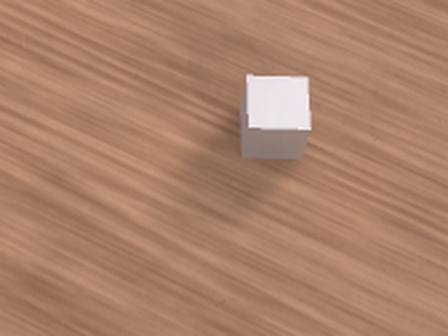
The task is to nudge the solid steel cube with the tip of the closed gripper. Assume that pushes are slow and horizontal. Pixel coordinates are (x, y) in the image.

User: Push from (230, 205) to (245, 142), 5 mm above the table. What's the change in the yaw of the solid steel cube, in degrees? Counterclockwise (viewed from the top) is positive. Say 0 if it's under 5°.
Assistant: -34
